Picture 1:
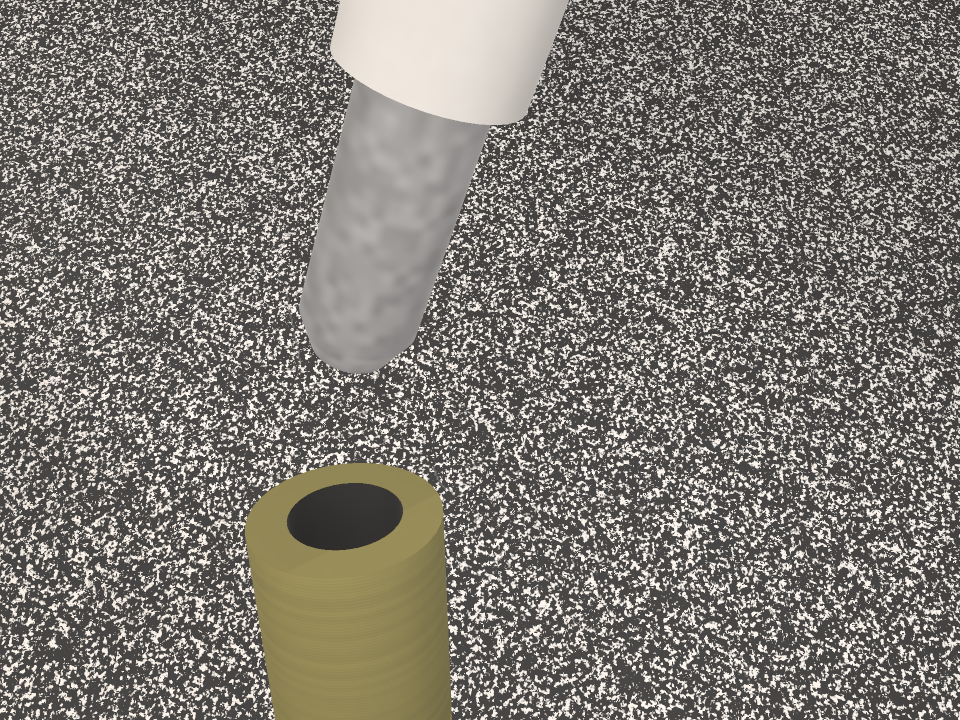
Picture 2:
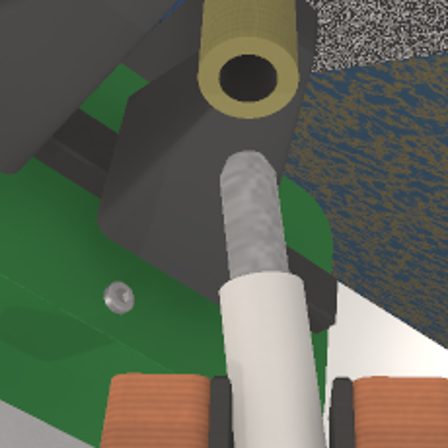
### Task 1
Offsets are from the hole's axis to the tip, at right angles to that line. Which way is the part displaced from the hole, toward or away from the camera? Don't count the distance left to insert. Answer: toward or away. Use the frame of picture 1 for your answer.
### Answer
toward

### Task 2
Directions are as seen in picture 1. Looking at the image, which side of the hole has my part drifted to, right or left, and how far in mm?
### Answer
Right, 1.1 mm

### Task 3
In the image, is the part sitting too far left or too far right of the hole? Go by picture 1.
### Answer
Right

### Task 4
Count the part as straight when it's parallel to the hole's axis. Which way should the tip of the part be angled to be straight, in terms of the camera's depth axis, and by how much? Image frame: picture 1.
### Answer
Toward the camera, 15°

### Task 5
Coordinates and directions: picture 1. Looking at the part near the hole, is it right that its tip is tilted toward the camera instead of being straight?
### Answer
No

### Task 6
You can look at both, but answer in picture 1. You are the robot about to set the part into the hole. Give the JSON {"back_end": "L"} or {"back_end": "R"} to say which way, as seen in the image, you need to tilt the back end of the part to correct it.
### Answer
{"back_end": "L"}

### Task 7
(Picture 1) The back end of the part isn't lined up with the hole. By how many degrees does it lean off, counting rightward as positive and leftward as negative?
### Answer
+17°

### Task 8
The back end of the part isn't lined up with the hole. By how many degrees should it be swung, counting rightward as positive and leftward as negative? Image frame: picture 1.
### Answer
-17°
